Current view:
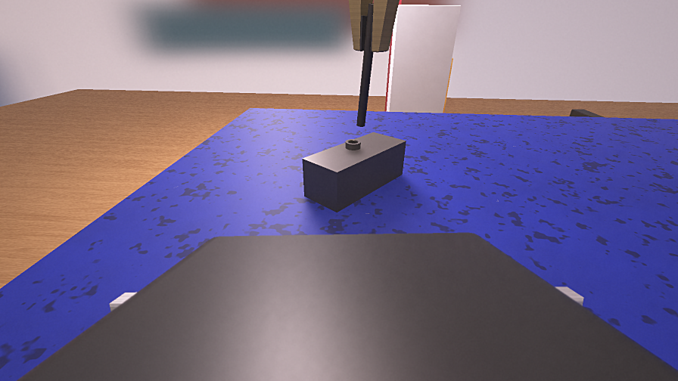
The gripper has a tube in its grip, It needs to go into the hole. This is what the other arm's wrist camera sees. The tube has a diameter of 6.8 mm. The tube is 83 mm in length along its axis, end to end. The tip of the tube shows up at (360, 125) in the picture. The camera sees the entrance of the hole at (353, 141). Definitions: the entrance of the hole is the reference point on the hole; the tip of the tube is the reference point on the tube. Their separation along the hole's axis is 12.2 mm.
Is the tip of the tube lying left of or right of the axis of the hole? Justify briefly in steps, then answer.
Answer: Tip at (360, 125), hole at (353, 141)
Gap along the axis ≈ 12.2 mm
Pushed straight in, it lands at (360, 139)
Its miss has a component of 6.9 px right
Scale that way ≈ 1.23 px/mm
Offset = 6.9 / 1.23 = 5.6 mm
Answer: Right
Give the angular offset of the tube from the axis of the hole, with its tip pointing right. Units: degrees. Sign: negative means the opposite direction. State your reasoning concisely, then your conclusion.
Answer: Tip at (360, 125)
50 mm back along its center line: (367, 58)
If it were straight, that would be at (363, 57)
The difference has a component of 4.2 px right
At about 1.4 px/mm, that's 4.2 / 1.4 = 3.0 mm
Its upper end leans asin(3.0 / 50) = 3° that way, so its tip points left
Answer: -3
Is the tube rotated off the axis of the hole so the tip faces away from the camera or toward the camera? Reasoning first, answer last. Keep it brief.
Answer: If it were straight, the tube would be seen about 74° from end-on
It's seen about 68° from end-on
Its upper end leans 74 - 68 = 6° toward the camera, so its tip points away from the camera
Answer: Away
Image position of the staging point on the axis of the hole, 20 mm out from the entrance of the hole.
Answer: (353, 117)
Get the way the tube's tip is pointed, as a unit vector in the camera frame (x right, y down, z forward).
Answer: [-0.06, 0.82, 0.57]
